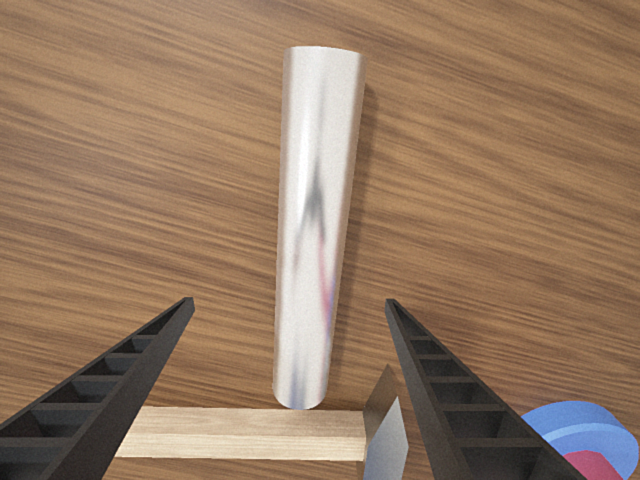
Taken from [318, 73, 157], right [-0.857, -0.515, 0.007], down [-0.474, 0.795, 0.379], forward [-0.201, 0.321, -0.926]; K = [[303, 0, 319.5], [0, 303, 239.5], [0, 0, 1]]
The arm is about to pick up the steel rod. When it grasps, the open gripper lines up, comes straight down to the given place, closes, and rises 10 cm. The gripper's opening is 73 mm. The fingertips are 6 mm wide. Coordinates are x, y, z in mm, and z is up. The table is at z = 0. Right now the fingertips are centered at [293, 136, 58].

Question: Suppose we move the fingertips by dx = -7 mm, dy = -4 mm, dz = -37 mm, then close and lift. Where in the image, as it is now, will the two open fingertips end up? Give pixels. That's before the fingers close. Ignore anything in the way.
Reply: [238, 261] and [385, 262]

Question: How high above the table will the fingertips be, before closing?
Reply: 21 mm

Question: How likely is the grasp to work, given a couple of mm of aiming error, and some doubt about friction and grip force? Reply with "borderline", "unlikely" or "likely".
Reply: borderline
